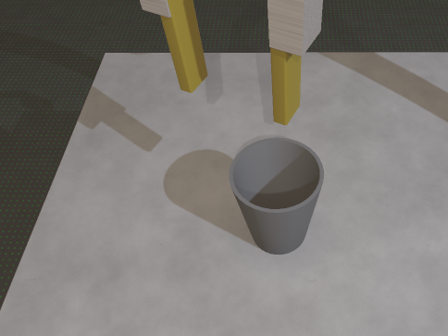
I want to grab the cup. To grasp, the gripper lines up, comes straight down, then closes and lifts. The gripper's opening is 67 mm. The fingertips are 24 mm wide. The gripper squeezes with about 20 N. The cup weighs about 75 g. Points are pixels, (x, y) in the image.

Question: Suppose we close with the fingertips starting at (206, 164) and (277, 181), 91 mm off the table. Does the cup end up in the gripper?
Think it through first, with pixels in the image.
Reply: Way in: clear.
The fingers overlap it by 8 mm from their tips.
Width at the pads: 7 mm
Once gripped, the pads press on it about 5° from head-on.
Weight: about 75 g
Center of mass: (277, 205), 39 mm horizontally from the middle of where it's gripped
The pads can hold that.
Answer: Yes.
